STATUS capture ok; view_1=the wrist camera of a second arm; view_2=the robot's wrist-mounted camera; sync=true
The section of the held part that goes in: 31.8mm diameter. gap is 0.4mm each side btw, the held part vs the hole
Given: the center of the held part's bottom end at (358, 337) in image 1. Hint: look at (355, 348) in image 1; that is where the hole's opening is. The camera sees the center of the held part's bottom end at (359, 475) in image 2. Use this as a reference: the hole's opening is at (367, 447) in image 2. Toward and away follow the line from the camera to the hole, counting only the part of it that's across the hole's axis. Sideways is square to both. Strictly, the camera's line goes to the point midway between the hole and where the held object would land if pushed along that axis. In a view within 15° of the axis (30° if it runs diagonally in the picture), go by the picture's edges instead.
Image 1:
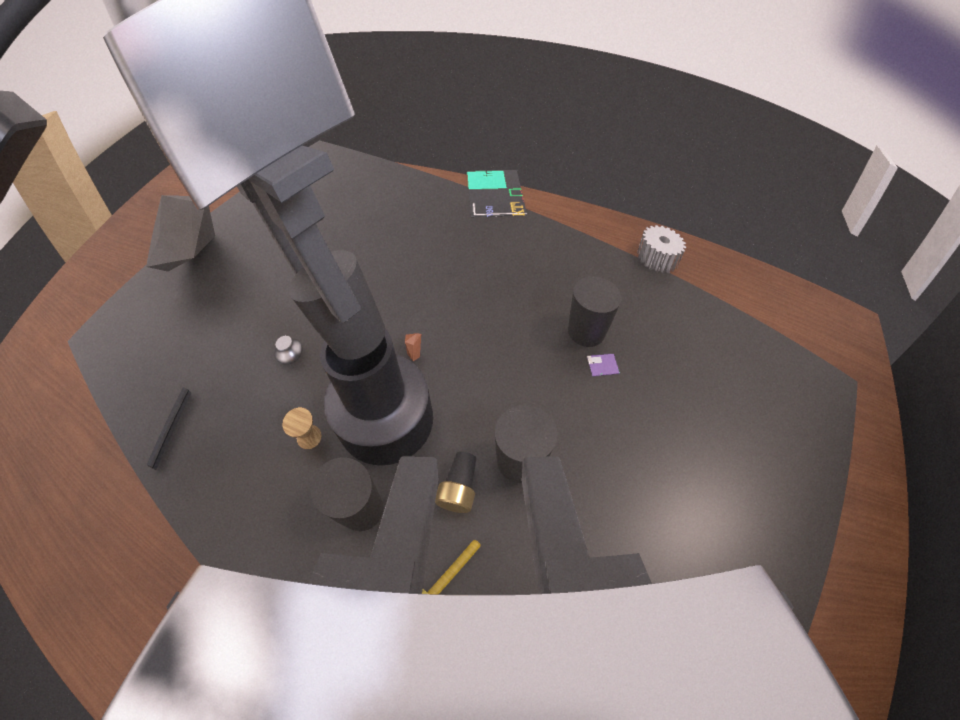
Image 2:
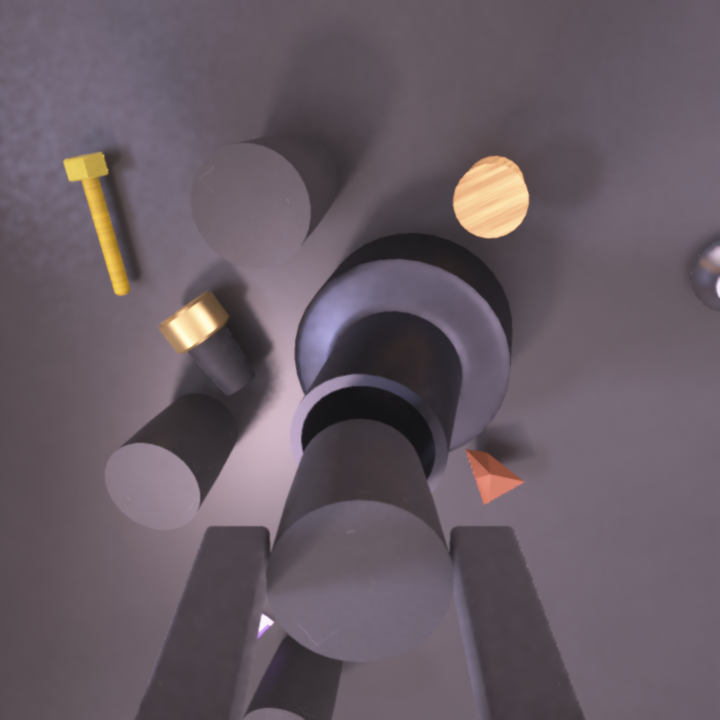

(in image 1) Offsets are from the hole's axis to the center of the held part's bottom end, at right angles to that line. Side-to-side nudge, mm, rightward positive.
-4 mm
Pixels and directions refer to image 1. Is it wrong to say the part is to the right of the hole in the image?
No
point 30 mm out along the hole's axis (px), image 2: (337, 522)
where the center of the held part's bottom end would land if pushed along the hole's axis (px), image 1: (361, 345)
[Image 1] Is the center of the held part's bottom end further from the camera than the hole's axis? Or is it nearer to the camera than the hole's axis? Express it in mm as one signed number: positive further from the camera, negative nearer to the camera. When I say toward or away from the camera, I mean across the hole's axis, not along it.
1
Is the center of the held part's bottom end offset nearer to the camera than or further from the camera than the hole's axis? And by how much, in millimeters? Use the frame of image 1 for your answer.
1 mm further
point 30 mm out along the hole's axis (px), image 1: (340, 310)
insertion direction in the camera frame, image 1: [0.01, 0.57, 0.82]
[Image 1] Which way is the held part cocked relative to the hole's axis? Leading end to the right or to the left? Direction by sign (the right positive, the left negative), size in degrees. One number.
9
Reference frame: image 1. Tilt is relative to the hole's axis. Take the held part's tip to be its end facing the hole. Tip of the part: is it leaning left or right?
Right.
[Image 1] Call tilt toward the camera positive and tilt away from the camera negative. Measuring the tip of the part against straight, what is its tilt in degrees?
+10°
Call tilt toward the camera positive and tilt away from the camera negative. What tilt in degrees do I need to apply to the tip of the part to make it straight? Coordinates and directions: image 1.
-10°
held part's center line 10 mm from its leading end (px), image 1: (350, 323)
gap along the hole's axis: 7 mm
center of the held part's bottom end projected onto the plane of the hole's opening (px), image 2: (365, 460)
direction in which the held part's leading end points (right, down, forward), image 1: [0.21, 0.62, 0.75]
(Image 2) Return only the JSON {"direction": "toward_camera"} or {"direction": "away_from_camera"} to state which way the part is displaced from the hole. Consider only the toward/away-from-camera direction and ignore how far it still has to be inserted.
{"direction": "away_from_camera"}
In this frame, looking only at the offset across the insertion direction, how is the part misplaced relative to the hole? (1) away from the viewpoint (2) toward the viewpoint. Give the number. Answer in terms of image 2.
1
